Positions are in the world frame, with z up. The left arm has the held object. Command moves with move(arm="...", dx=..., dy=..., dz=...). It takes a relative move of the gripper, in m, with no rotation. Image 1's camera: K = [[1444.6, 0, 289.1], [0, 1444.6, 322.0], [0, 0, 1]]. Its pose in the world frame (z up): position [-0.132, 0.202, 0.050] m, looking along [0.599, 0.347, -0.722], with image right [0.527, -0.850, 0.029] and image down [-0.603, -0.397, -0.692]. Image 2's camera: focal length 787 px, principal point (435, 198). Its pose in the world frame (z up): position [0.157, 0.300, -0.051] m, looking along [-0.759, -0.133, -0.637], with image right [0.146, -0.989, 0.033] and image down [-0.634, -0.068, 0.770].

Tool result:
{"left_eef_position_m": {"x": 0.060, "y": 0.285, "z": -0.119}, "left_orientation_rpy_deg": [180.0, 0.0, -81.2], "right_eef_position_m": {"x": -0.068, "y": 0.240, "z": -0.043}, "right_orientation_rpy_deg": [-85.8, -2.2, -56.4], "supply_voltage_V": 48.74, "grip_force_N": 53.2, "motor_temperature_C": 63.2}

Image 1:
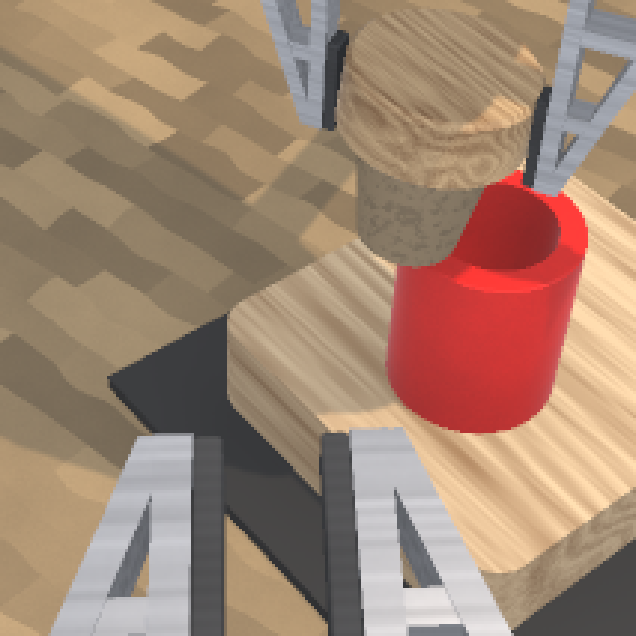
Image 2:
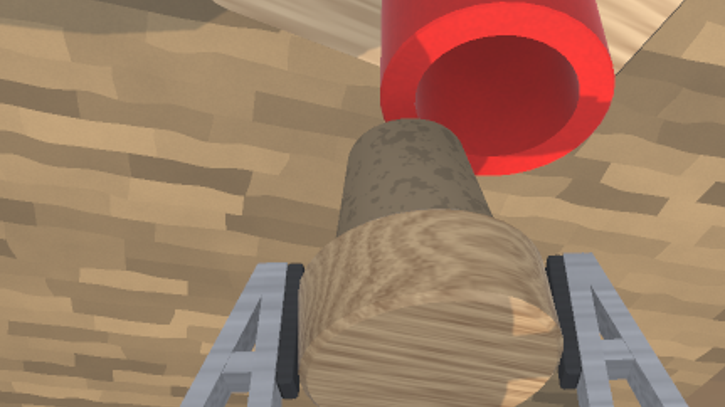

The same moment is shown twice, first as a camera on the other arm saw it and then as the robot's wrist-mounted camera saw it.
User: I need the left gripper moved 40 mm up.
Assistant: move(arm="left", dx=0.000, dy=0.000, dz=0.040)

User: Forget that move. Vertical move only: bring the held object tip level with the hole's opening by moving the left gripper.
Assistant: move(arm="left", dx=0.000, dy=0.000, dz=-0.002)
